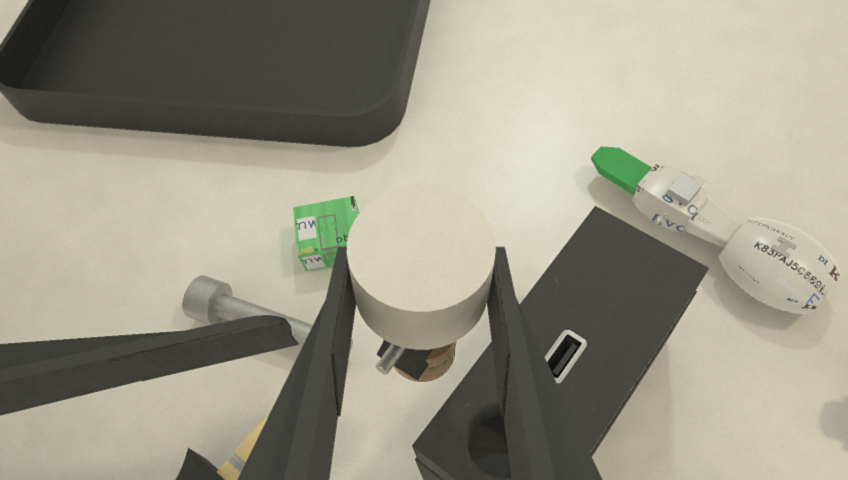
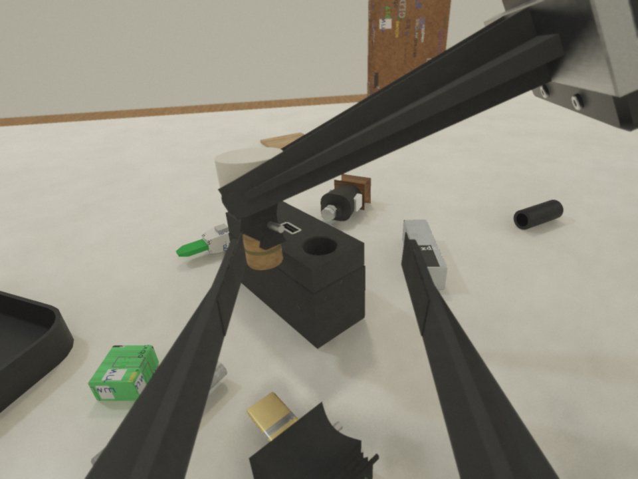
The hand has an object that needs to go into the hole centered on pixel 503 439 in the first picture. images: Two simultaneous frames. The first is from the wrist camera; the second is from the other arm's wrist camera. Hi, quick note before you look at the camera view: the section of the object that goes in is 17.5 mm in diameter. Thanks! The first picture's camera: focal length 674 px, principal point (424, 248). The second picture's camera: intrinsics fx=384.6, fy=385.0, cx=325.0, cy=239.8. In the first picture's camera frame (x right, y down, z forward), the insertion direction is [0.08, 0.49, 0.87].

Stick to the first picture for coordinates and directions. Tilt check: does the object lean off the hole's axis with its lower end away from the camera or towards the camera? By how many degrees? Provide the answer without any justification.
towards, 2 deg

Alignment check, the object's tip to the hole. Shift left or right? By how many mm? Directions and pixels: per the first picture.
right, 18.2 mm

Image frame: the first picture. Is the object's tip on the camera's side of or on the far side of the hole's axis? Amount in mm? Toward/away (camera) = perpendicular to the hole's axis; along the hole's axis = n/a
far side, 24.7 mm

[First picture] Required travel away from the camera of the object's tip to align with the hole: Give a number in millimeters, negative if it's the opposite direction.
-24.7

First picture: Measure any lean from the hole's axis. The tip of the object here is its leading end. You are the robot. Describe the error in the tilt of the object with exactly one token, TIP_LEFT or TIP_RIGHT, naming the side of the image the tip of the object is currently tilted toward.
TIP_LEFT

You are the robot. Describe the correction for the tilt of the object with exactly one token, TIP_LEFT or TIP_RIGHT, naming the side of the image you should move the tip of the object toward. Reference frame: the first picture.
TIP_RIGHT
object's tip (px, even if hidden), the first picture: (422, 351)
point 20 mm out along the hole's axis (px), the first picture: (505, 416)
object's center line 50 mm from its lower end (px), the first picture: (421, 252)
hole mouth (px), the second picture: (319, 245)
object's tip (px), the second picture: (265, 261)
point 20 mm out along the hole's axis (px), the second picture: (317, 211)
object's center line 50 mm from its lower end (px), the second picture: (249, 161)
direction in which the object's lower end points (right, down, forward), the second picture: [0.07, 0.90, 0.43]
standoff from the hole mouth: 0.9 mm
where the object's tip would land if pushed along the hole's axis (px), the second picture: (265, 263)
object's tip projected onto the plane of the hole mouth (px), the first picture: (422, 353)
